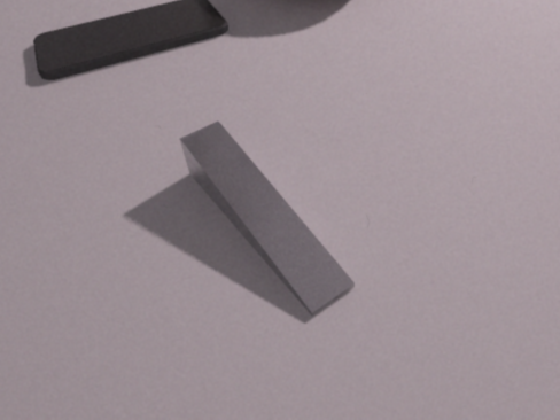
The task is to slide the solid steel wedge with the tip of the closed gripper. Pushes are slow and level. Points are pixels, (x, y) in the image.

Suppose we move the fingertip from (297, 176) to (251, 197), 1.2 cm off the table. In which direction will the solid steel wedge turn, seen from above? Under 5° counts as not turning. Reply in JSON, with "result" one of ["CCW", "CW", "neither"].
{"result": "CW"}
